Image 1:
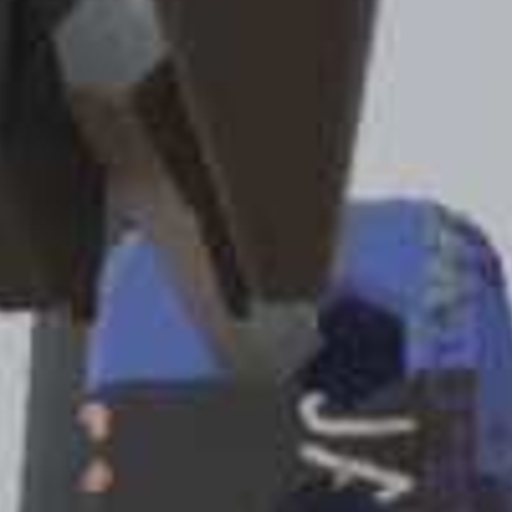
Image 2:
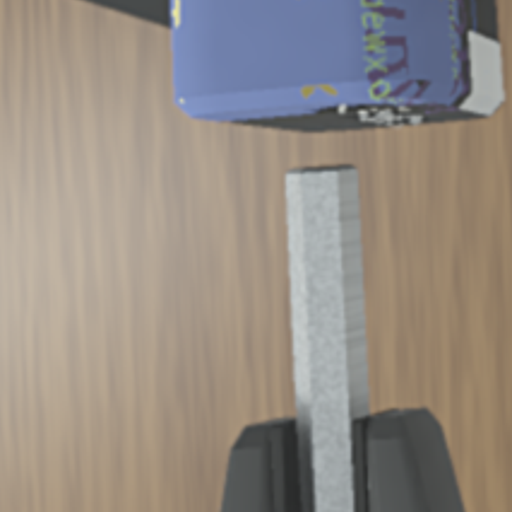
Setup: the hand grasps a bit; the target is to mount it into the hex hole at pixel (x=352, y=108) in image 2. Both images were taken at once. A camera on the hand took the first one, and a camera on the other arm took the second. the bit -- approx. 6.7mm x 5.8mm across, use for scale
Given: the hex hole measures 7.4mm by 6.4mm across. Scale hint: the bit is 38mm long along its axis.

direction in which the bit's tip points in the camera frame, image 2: [-0.06, -0.99, 0.11]

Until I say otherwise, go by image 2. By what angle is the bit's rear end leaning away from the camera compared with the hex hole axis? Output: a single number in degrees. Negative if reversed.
4

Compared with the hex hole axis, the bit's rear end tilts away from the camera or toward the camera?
away

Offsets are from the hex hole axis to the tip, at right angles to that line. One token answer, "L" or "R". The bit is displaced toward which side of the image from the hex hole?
L

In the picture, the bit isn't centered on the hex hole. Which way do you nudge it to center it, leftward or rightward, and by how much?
Rightward, 3.2 mm
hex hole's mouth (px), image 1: (348, 345)
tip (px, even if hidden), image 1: (265, 337)
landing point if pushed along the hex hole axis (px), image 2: (318, 112)
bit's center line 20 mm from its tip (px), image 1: (190, 192)
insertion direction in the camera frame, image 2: [-0.07, -0.98, 0.19]
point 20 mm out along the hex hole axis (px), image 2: (364, 331)
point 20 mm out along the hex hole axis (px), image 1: (293, 179)

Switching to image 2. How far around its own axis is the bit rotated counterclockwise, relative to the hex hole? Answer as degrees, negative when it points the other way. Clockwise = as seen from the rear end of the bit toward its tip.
17

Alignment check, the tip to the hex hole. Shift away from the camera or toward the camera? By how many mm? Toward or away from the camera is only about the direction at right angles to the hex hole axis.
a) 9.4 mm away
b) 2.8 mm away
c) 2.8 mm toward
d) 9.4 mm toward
c

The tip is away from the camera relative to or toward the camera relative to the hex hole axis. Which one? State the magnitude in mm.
2.8 mm away
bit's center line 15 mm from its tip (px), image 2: (329, 331)
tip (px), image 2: (321, 166)
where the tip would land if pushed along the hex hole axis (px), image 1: (280, 376)
